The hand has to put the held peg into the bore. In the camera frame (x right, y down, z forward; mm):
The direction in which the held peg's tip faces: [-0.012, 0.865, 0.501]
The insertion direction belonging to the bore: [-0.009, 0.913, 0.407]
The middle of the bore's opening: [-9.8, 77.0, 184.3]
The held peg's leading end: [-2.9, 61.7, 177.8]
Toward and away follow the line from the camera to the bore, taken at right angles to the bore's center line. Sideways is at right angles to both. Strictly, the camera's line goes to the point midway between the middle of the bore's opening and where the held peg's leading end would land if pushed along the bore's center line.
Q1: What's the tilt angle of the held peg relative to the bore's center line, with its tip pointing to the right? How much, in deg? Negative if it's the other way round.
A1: 0
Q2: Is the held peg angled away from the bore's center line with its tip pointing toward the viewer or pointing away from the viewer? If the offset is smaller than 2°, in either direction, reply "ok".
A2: away
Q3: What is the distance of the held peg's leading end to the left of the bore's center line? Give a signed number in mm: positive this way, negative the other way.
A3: -6.7
